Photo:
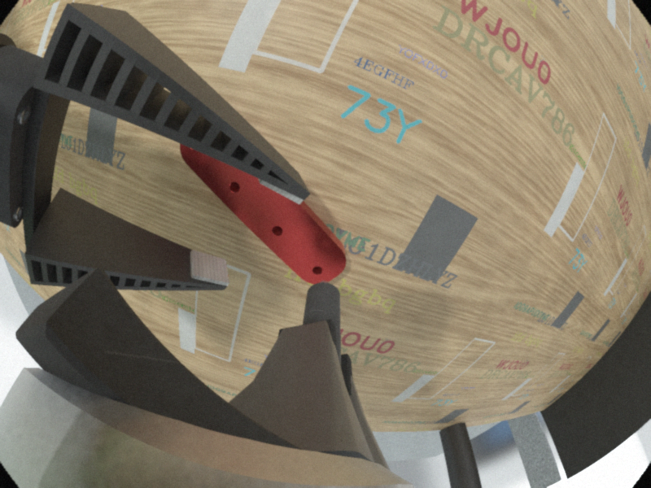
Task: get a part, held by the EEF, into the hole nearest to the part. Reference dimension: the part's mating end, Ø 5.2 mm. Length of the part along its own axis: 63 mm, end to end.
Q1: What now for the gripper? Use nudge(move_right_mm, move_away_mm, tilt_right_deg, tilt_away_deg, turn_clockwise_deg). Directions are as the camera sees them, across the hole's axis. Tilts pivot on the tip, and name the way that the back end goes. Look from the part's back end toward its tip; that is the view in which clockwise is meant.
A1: nudge(-3.8, 3.7, 1, -2, 0)
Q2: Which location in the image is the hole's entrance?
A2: (317, 270)
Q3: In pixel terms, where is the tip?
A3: (324, 284)
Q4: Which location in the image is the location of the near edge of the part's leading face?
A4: (324, 280)
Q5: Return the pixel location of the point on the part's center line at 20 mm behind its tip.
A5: (322, 315)
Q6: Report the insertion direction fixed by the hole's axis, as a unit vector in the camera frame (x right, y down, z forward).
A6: [0.01, -0.47, 0.88]
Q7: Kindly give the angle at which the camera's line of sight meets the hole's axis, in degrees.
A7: 34°
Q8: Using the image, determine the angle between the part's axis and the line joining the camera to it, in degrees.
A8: 39°
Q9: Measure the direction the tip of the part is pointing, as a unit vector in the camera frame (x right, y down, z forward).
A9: [0.03, -0.50, 0.87]
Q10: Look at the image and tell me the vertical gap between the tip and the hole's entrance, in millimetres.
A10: 17.2 mm
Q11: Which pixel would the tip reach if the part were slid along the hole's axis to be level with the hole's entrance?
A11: (324, 265)
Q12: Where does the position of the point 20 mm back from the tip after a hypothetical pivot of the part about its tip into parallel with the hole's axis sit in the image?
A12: (323, 313)
